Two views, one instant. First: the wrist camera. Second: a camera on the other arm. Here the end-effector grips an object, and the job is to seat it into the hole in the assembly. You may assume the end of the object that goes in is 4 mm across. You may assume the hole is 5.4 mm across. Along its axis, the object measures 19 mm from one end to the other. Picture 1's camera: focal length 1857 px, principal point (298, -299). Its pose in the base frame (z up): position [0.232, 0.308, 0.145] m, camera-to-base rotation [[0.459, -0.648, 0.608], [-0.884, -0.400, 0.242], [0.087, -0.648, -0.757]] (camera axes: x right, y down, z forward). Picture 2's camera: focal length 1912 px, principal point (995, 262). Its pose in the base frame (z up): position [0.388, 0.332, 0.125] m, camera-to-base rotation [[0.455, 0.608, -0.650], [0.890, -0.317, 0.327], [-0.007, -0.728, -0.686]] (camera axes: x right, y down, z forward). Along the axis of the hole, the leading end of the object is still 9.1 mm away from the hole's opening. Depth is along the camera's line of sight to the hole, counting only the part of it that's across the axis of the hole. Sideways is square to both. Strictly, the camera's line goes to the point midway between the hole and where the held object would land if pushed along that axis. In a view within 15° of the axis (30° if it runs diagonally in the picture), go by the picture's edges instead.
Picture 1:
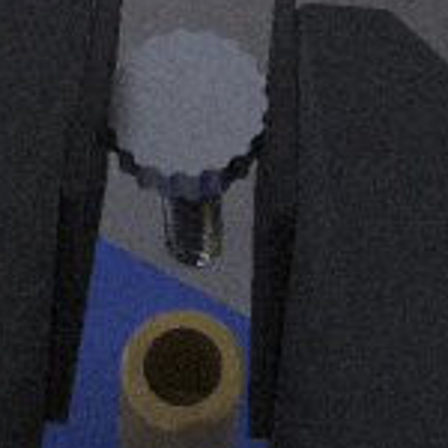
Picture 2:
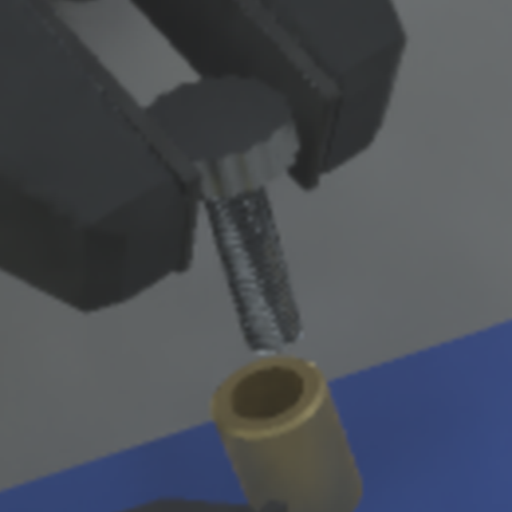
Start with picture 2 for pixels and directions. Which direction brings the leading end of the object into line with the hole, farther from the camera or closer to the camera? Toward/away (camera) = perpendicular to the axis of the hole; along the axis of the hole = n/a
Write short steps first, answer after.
Picture 2: tip at (274, 336), hole at (267, 393)
Picture 1: tip at (194, 242), hole at (182, 366)
Let g be the gap along the axis, d the offset away from picture 2's camera, and s the offset to the right in picture 2
s ≈ 1.9 mm
In picture 2 it looks 3.6 mm out along the axis: 0.73 g + 0.68 d - 0.01 s = 3.6
In picture 1 it looks 7.7 mm out along the axis: 0.36 g - 0.87 d + 0.35 s = 7.7
Solving: g = 9.0 mm, d = -4.4 mm
=> farther

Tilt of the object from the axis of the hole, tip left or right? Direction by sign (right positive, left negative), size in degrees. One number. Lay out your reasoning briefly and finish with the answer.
Tip at (274, 336)
10 mm back along its center line: (243, 226)
If it were straight, that would be at (234, 231)
The difference has a component of 9.9 px right
At about 15.86 px/mm, that's 9.9 / 15.86 = 0.6 mm
Its top leans asin(0.6 / 10) = 3° that way, so its tip points left
=> -3

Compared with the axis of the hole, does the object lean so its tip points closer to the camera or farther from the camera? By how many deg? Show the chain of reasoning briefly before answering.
Tip at (274, 336)
10 mm back along its center line: (243, 226)
If it were straight, that would be at (234, 231)
The difference has a component of 2.5 px farther from the camera
At about 9.39 px/mm, that's 2.5 / 9.39 = 0.3 mm
Its top leans asin(0.3 / 10) = 2° that way, so its tip points closer to the camera
=> closer, 2°
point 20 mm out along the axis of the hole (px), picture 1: (196, 239)
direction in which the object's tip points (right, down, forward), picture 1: [-0.02, 0.65, 0.76]
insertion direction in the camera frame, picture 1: [-0.09, 0.65, 0.76]
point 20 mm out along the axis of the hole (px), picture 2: (187, 192)
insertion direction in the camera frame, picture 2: [0.01, 0.73, 0.69]
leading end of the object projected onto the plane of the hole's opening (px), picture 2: (307, 422)
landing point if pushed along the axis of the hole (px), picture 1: (188, 297)
